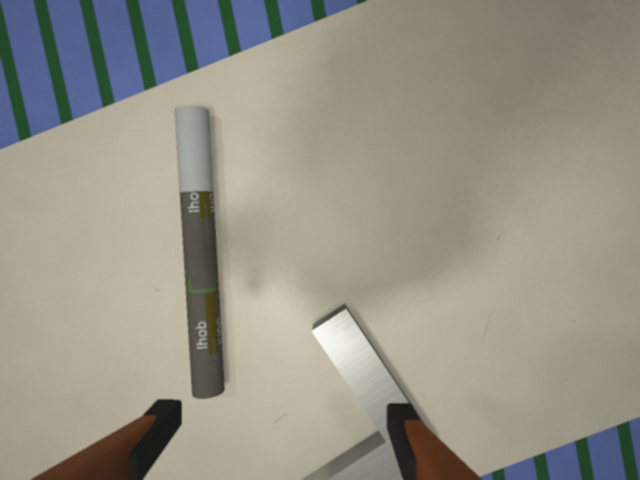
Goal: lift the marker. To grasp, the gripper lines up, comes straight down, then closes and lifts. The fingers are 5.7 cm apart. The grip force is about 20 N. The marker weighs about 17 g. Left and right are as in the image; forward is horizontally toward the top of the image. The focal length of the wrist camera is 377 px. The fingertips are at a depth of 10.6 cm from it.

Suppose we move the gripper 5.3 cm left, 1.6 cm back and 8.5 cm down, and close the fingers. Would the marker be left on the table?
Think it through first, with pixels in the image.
Open fingertips: [141, 360] and [253, 362]
Their height above the table: 0.7 cm
Way in: clear.
The fingers overlap it by 0.9 cm from their tips.
Width at the pads: 1.5 cm
Once gripped, the pads press on it head-on.
Weight: about 17 g
Center of mass: [200, 252], 5.5 cm horizontally from the middle of where it's gripped
The pads can hold that.
Answer: No

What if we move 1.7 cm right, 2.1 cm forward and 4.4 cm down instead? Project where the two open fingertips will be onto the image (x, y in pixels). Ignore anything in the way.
[267, 304] and [412, 306]

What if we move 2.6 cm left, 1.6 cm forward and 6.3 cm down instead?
[175, 307] and [303, 309]
